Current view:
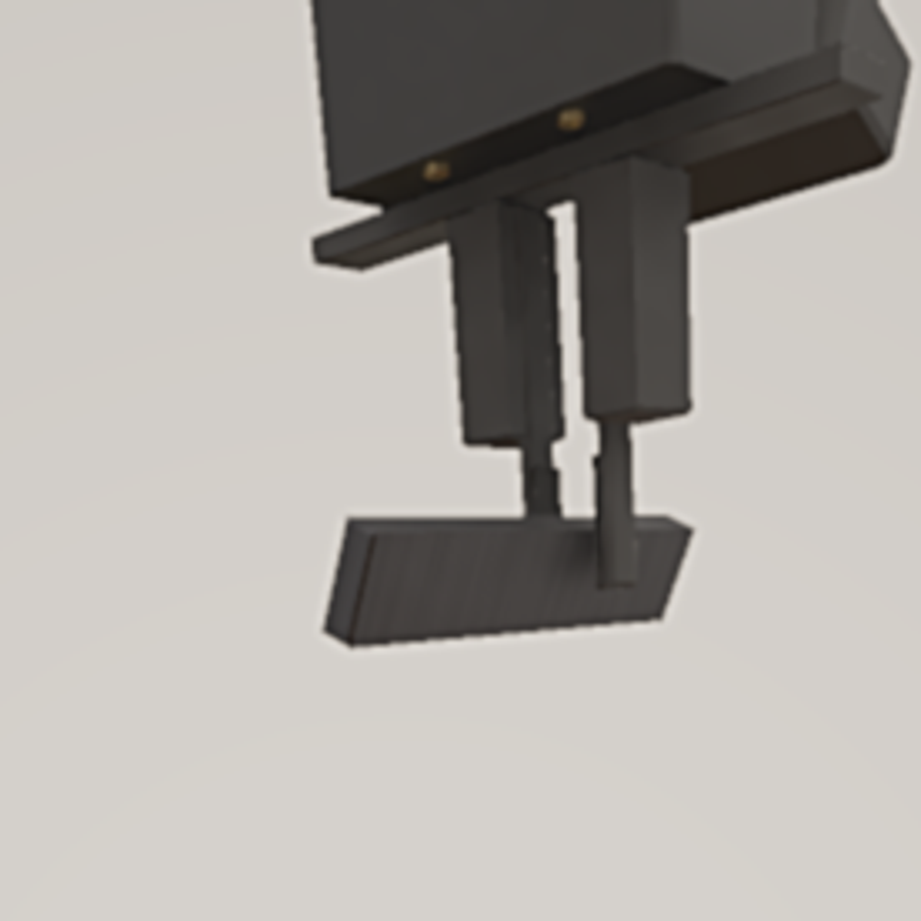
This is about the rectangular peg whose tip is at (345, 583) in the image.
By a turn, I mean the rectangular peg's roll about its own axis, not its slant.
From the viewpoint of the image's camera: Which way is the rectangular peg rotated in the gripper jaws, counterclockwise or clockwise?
clockwise
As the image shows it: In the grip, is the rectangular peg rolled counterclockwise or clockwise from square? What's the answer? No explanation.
clockwise
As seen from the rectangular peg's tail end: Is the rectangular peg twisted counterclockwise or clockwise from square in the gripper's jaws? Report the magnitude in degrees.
counterclockwise, 27°
